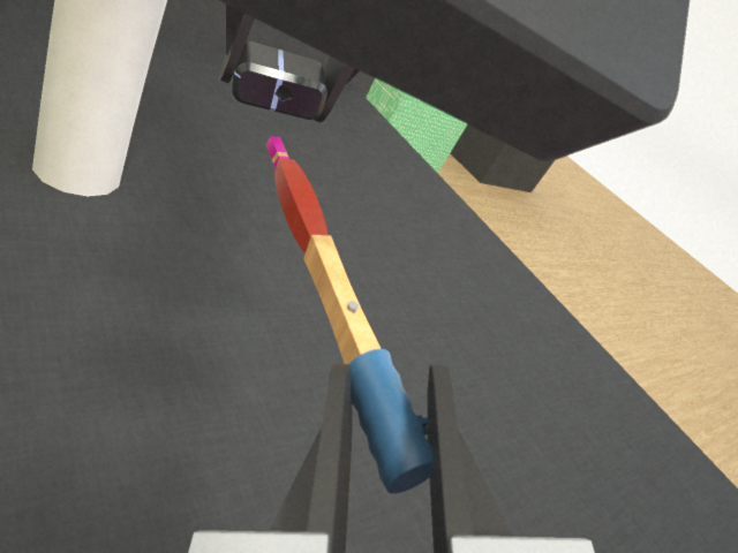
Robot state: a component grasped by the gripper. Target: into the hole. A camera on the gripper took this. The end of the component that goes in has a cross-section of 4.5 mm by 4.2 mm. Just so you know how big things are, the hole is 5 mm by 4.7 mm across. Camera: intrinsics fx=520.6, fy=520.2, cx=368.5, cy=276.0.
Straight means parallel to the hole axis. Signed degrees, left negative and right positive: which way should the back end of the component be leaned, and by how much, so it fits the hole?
-13°
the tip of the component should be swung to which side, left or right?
right
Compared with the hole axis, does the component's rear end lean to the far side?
yes
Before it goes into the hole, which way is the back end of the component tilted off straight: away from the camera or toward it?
The back end is tilted 3° away from the camera.
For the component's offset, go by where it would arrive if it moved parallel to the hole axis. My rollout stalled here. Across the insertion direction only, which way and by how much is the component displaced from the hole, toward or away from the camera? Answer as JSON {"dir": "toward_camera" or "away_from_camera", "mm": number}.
{"dir": "away_from_camera", "mm": 2.6}
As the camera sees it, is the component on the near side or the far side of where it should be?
the far side
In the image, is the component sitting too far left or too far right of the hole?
Left
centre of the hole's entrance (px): x=283, y=93
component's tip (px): x=273, y=142
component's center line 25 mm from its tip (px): x=296, y=197
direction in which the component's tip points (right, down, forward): [-0.34, -0.72, 0.61]
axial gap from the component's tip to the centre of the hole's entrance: 25.0 mm
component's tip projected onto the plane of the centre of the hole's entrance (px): x=273, y=101
